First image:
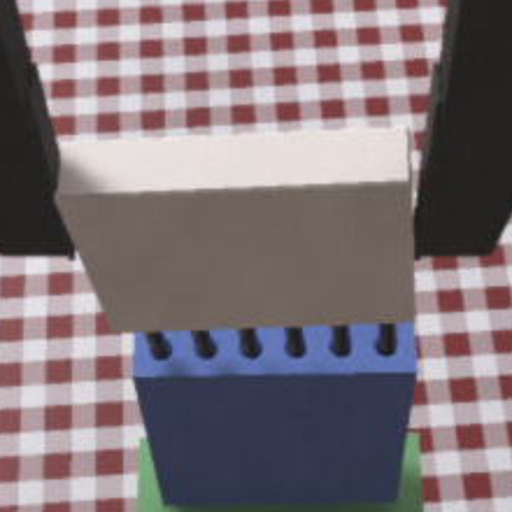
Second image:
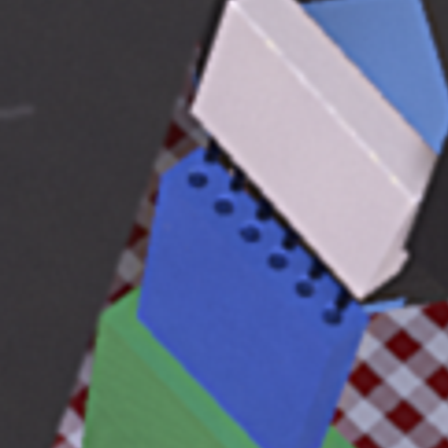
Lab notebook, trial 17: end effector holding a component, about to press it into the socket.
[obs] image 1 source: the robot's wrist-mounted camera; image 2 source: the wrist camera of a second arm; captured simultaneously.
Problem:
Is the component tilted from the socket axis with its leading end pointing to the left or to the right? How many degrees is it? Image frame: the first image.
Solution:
right, 5°

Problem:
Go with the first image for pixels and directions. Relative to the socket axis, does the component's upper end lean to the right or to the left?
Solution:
left

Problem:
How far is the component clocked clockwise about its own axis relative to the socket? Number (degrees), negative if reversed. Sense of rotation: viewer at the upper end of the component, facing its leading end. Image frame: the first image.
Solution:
1

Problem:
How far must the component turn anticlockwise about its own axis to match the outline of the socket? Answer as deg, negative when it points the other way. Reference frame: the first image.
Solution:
1

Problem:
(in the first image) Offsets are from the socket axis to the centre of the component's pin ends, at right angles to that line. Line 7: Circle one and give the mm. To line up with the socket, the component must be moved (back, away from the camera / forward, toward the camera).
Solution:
Back, away from the camera, 1.4 mm
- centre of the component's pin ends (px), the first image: [274, 349]
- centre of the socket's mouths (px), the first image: [274, 347]
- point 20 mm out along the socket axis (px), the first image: [271, 260]
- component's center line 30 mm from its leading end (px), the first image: [243, 209]
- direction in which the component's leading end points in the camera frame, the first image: [0.08, 0.52, 0.85]
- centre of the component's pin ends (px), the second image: [275, 229]
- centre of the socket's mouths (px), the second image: [264, 245]
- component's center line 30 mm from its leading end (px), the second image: [325, 119]
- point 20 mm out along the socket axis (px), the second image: [286, 167]
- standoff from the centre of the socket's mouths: 2.6 mm
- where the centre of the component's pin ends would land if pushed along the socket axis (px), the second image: [273, 239]
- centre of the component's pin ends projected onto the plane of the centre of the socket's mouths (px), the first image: [274, 359]

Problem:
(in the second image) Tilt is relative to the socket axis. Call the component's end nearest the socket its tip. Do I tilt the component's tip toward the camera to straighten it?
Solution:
Yes.
